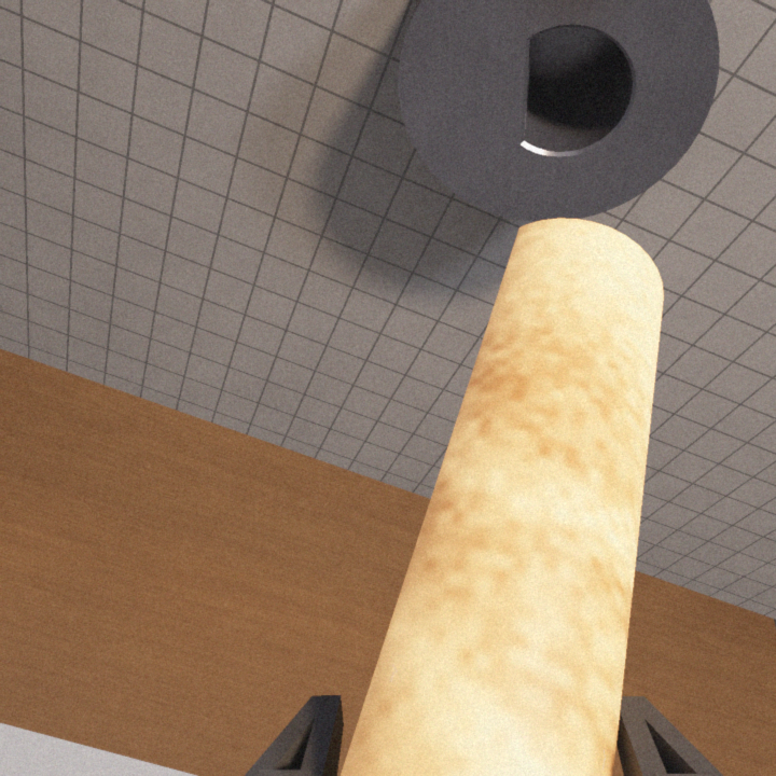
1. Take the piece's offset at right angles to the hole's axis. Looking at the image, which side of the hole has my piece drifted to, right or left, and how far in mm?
Right, 1.2 mm

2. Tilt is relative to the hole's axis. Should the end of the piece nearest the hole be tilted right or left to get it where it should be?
left

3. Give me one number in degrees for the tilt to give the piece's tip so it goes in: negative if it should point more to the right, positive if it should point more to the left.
+8°

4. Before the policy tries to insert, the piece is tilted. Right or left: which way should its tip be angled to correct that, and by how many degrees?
Left, 8 degrees

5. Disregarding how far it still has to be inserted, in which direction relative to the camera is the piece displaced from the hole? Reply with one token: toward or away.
toward
